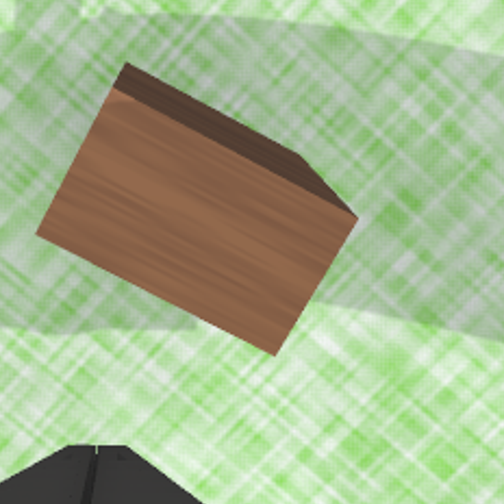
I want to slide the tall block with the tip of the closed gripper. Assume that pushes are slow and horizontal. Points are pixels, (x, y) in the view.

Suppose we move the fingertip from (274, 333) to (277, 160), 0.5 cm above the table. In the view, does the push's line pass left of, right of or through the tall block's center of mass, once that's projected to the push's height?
Right of it

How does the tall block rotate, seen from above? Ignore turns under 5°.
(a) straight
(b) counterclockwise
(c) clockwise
b
